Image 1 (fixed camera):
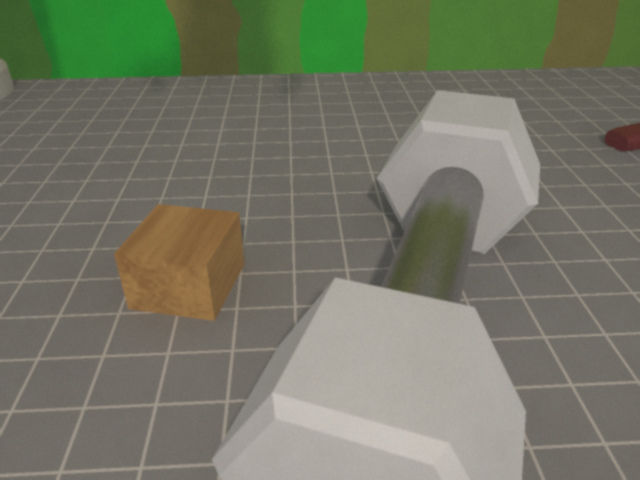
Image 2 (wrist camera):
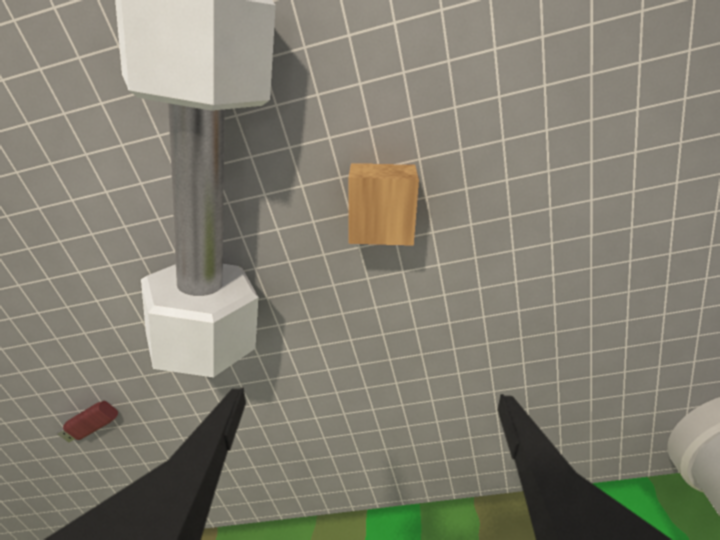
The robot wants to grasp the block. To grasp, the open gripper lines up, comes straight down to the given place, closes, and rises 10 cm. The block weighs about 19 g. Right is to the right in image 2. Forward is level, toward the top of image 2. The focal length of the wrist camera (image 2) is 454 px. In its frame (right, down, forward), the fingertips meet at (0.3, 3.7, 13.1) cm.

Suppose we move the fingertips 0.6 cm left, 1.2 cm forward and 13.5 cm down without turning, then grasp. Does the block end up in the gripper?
Yes

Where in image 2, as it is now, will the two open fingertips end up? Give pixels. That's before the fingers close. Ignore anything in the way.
(296, 195) and (432, 196)

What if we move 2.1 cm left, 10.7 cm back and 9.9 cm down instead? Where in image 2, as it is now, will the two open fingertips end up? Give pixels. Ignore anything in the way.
(275, 405) and (397, 409)

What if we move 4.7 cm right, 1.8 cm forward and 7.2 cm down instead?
(400, 235) and (582, 238)

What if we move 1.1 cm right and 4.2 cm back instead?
(294, 488) and (514, 496)
